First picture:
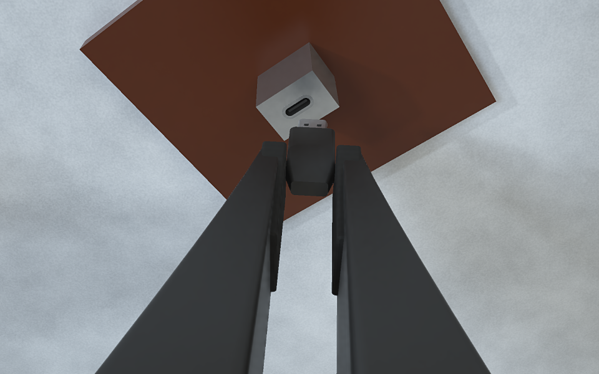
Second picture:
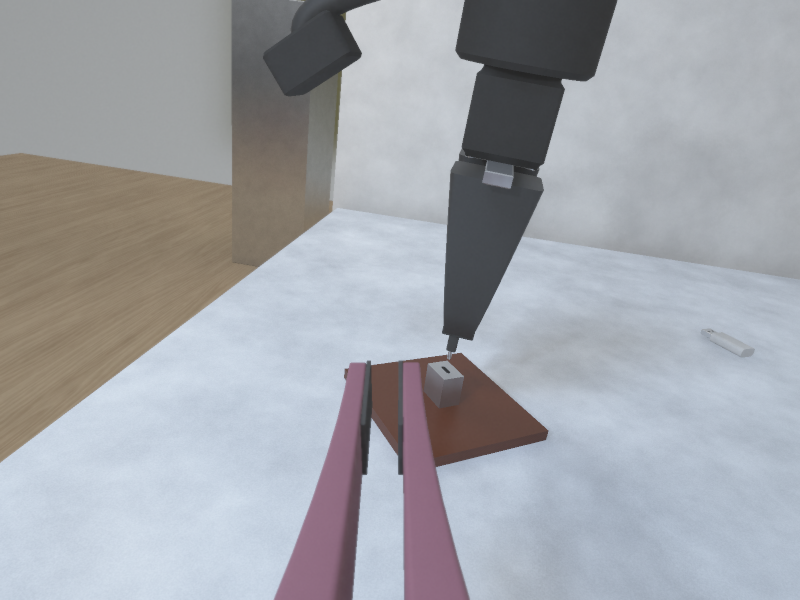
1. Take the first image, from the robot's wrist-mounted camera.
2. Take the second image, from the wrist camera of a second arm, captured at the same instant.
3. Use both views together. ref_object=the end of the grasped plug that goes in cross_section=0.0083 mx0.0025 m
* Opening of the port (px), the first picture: (297, 106)
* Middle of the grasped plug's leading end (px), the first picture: (312, 122)
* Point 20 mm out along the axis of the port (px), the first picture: (299, 142)
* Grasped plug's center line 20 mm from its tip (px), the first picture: (310, 163)
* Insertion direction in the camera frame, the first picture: [-0.03, -0.59, 0.81]
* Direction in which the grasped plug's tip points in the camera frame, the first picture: [0.05, -0.63, 0.78]
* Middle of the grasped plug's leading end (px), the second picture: (449, 356)
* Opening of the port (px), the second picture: (445, 369)
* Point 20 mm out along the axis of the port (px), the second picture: (450, 341)
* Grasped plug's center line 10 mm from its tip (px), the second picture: (452, 342)
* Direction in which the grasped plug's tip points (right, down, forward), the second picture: [-0.16, 0.88, 0.45]
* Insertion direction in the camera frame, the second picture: [-0.12, 0.92, 0.38]
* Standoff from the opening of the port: 7.9 mm
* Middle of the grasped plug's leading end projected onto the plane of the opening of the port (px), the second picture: (447, 366)
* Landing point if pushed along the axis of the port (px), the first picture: (311, 109)
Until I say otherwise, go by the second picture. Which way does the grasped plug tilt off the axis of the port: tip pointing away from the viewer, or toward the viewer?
Away
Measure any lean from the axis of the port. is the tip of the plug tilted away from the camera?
yes
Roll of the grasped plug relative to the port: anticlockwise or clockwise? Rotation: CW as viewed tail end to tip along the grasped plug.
Clockwise
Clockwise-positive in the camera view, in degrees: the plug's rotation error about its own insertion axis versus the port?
36°
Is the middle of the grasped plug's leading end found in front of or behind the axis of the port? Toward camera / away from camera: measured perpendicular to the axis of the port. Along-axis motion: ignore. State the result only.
Behind
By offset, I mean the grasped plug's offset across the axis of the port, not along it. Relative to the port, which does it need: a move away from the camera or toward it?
toward
